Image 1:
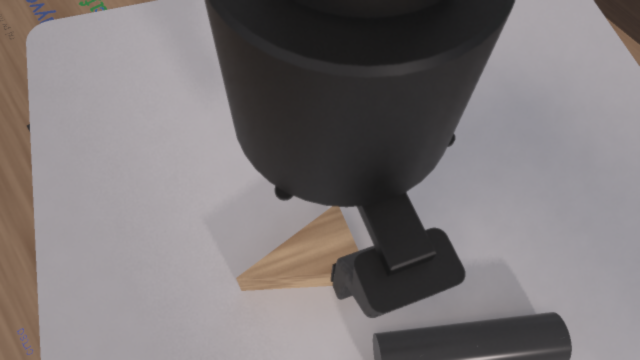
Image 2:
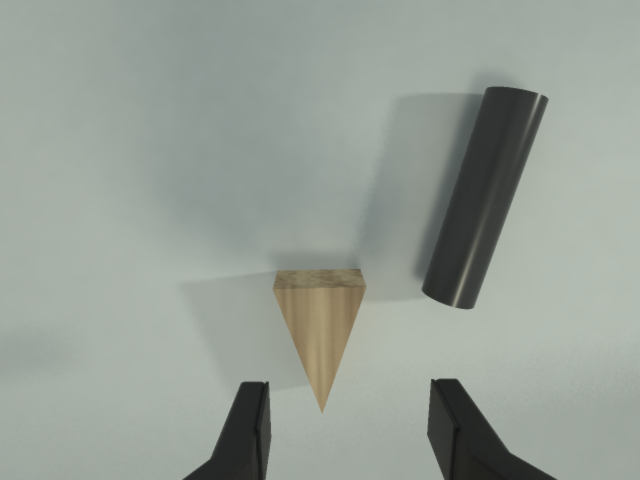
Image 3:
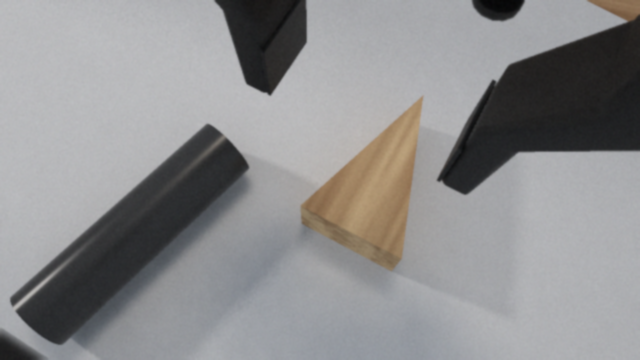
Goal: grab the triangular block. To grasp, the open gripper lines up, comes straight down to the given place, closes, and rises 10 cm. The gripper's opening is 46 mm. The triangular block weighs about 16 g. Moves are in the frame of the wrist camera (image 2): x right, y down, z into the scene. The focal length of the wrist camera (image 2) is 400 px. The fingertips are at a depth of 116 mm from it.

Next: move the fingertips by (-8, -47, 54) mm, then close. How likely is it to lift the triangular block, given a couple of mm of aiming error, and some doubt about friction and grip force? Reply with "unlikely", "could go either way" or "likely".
unlikely

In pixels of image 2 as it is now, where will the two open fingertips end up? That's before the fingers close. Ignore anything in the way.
(267, 243) and (375, 242)

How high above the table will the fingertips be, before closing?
13 mm

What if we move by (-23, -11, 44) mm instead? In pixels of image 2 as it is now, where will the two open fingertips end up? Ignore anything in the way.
(226, 335) and (341, 333)

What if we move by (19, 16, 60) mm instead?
(331, 387) and (435, 386)
